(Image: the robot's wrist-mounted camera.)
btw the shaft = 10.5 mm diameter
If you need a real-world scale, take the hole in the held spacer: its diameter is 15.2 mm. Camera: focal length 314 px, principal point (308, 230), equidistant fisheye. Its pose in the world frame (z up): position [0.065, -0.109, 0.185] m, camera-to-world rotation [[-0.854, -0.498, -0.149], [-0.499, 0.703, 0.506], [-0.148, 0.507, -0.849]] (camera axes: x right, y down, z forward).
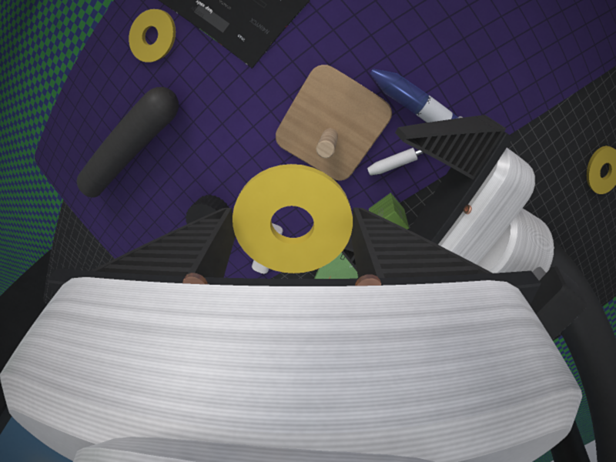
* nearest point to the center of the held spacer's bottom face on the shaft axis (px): (303, 209)

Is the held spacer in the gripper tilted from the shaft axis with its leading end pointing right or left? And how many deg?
left, 8°

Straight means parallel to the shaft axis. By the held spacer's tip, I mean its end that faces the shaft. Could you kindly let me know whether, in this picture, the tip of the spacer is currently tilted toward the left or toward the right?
The tip is tilted toward the left.
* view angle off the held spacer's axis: 29°
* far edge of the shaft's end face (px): (322, 156)
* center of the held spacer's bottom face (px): (292, 219)

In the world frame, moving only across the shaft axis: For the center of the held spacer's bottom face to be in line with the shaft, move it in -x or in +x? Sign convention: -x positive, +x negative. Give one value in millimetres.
1
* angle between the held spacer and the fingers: 0°

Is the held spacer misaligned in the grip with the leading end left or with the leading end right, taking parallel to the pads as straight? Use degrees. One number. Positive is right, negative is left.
0
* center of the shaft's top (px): (325, 149)
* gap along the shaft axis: 76 mm
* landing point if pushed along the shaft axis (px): (318, 156)
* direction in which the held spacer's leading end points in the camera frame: [0.00, -0.52, 0.86]

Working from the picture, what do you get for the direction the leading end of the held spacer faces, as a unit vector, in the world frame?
[0.13, 0.07, -0.99]

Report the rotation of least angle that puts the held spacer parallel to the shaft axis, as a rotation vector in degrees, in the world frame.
[-4, 7, 0]

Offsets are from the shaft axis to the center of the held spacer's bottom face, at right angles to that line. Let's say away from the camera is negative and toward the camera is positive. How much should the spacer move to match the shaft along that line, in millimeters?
+5 mm

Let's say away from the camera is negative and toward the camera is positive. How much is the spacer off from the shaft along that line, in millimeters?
-5 mm

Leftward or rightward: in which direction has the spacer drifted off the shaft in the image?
Leftward
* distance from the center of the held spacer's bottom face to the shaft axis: 6 mm
